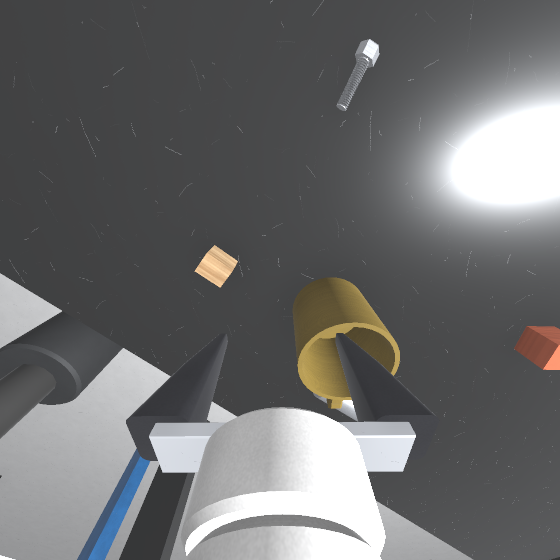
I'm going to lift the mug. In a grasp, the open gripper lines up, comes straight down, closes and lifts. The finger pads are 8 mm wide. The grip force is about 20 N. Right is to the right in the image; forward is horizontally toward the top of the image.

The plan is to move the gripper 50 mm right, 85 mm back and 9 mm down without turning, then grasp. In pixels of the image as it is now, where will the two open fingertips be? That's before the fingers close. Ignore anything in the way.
[296, 411] and [381, 410]

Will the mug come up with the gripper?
No

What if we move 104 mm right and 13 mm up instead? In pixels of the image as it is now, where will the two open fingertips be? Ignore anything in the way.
[390, 351] and [508, 350]

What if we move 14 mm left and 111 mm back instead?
[223, 441] and [307, 440]
